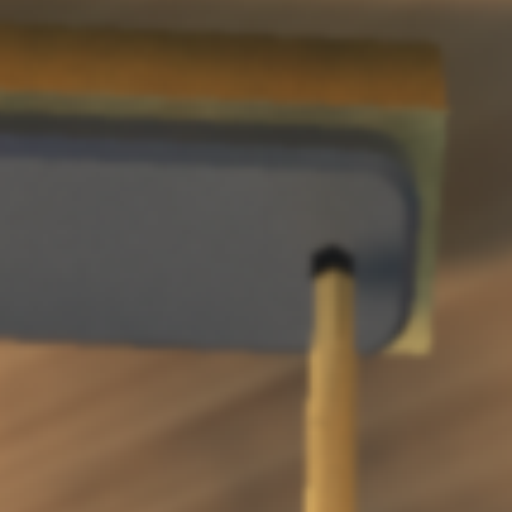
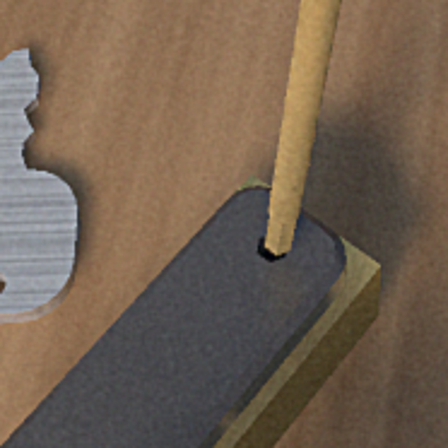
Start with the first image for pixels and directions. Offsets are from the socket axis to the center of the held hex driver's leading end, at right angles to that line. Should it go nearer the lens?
Yes

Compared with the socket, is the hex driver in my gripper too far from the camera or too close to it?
It's too far from the camera.

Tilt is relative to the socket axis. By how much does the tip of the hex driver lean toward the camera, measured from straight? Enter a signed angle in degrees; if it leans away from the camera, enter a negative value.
8°
